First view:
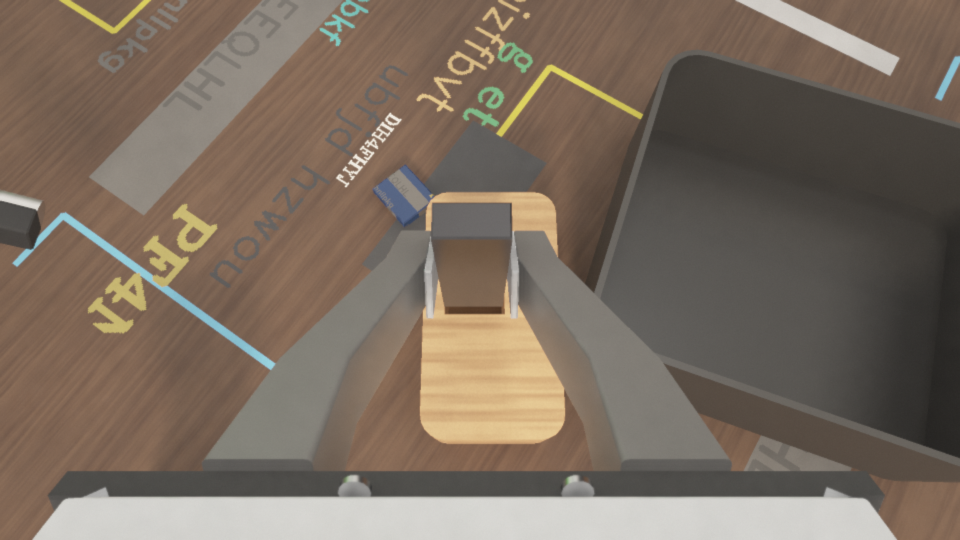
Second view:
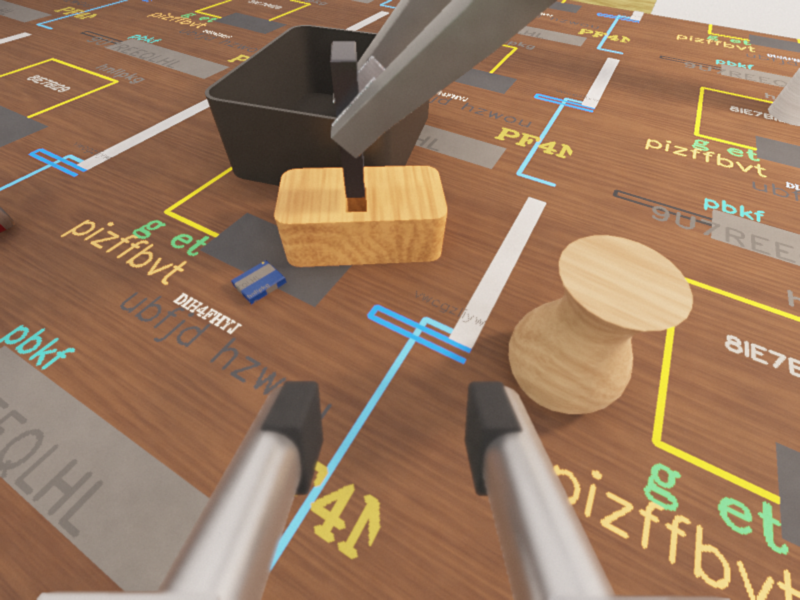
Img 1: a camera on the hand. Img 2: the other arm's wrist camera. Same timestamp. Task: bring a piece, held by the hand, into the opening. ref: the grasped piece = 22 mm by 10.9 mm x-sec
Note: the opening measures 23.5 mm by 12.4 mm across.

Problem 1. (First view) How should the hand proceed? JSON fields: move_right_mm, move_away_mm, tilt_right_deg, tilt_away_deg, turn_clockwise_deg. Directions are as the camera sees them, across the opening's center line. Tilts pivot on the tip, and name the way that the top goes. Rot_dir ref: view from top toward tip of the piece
{"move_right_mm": 0.4, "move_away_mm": 0.1, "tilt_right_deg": 0, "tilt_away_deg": 0, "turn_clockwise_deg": 0}
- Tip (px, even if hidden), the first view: (473, 293)
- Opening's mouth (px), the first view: (474, 299)
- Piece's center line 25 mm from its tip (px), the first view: (473, 272)
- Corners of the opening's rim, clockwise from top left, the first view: (444, 283), (504, 283), (504, 314), (444, 314)
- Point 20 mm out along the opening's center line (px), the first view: (474, 284)
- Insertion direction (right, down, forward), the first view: [0.00, 0.33, 0.94]
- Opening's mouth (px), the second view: (356, 199)
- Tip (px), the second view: (355, 186)
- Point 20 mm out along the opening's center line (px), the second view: (353, 169)
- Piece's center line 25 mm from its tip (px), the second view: (351, 146)
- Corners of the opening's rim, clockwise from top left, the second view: (345, 187), (366, 187), (367, 211), (345, 212)
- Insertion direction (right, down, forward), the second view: [-0.02, 0.62, 0.78]
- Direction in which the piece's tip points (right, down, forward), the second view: [-0.02, 0.62, 0.78]
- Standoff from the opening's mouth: 9.0 mm
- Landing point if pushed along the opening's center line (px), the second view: (356, 199)
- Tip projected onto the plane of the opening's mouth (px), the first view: (473, 299)
